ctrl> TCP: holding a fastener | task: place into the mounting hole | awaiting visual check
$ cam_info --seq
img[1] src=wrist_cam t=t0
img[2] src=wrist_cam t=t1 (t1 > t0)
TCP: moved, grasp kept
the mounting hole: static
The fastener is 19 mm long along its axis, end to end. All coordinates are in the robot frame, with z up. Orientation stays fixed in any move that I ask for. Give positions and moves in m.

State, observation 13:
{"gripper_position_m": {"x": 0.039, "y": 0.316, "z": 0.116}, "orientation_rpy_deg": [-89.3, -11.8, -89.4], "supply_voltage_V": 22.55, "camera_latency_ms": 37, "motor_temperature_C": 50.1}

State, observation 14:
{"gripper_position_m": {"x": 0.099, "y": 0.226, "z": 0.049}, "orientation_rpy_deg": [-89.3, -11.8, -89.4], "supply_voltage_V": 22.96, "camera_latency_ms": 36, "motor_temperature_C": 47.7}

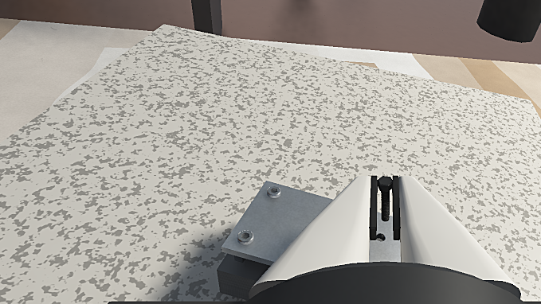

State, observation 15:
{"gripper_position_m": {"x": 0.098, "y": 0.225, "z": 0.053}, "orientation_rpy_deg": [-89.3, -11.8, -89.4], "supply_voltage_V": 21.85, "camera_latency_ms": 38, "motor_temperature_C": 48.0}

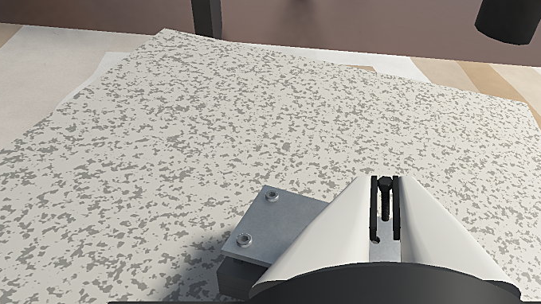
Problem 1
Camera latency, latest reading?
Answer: 38 ms
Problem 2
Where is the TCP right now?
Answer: {"x": 0.098, "y": 0.225, "z": 0.053}
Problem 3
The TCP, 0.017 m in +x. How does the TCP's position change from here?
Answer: {"x": 0.017, "y": 0.000, "z": 0.000}
